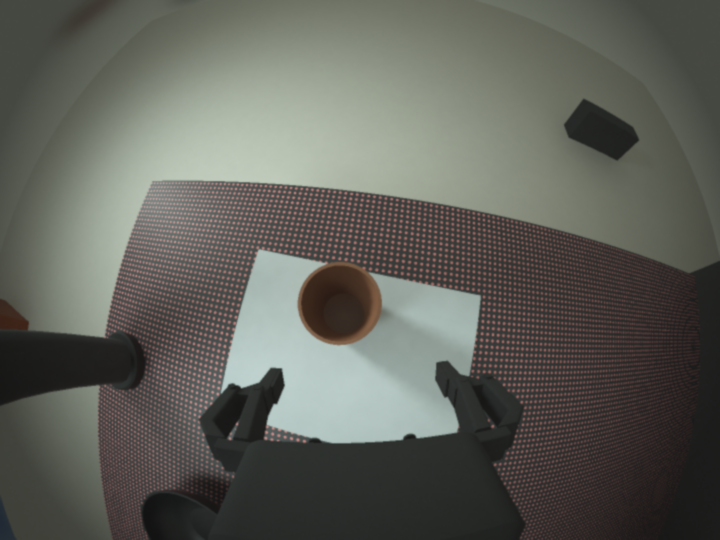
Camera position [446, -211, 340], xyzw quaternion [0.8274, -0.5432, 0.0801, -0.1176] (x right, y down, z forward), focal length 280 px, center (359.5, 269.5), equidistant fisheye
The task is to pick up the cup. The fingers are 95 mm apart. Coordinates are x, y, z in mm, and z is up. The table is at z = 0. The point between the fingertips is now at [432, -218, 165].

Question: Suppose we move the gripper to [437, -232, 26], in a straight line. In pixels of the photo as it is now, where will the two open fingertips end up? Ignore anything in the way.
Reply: [330, 366] and [415, 362]

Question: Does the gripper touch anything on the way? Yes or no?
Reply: No

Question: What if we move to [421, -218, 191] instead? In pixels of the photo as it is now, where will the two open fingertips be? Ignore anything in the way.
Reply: [264, 398] and [440, 392]

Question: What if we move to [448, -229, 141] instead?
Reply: [315, 359] and [448, 352]
